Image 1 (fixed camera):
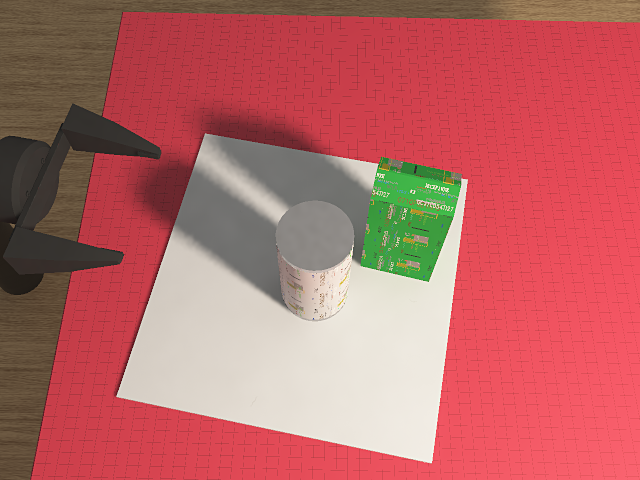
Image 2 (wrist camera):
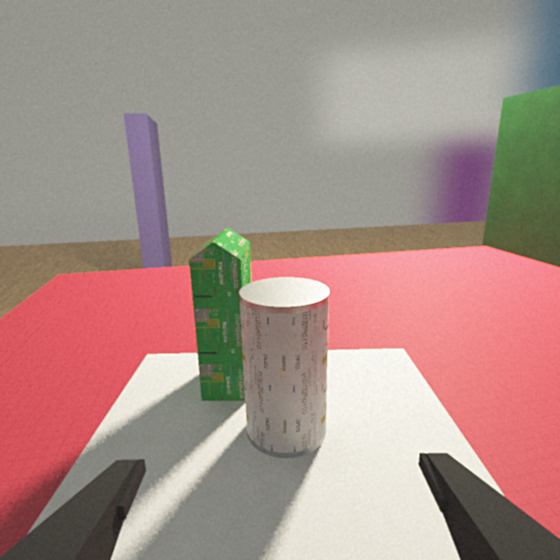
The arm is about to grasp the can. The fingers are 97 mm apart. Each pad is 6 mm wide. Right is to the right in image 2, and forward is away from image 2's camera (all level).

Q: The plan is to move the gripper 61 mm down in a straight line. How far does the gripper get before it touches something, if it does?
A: All the way
